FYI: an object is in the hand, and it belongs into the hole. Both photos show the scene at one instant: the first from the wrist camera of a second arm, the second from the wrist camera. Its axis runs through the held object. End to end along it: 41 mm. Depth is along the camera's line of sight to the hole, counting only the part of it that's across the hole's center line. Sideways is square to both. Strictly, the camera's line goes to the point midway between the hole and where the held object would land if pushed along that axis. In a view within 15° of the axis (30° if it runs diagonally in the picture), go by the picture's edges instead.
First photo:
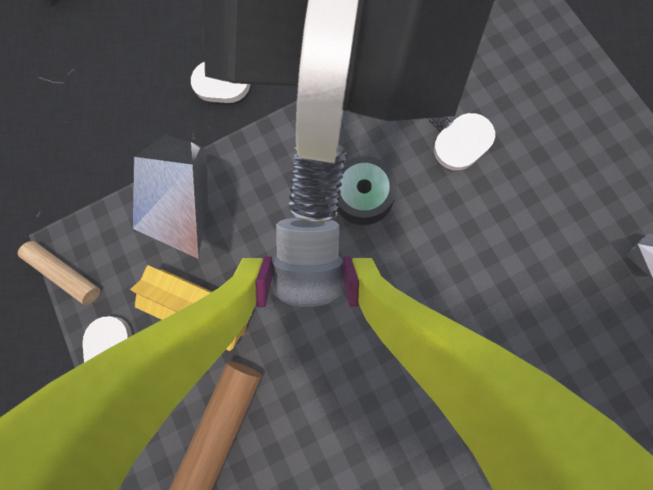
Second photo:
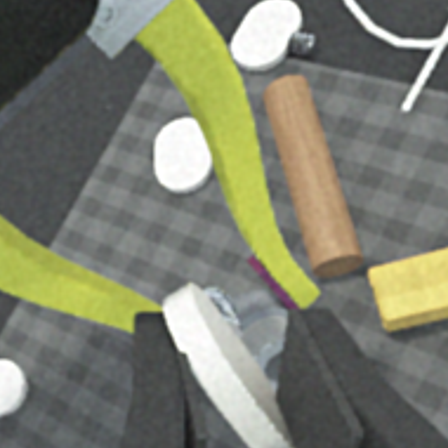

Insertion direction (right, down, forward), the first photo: [-0.01, 0.96, 0.28]
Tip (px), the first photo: (312, 213)
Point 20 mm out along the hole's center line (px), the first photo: (307, 158)
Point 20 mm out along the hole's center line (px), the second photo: (318, 414)
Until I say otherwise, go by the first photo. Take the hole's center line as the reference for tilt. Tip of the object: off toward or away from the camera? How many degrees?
Away, 10.2°
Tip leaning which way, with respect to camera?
Away from the camera.
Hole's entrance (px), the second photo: (283, 366)
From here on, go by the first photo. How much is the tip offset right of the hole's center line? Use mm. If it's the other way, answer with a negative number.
1.2
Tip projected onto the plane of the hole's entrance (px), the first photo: (312, 270)
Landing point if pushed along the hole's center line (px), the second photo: (191, 278)
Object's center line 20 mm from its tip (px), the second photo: (225, 353)
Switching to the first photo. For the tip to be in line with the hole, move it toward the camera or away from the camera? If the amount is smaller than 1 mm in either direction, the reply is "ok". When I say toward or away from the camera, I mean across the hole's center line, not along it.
Away
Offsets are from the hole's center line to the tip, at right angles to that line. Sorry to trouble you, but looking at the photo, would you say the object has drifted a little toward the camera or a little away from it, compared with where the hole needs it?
toward
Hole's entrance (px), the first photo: (307, 223)
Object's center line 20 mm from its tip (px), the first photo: (325, 109)
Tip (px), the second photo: (209, 305)
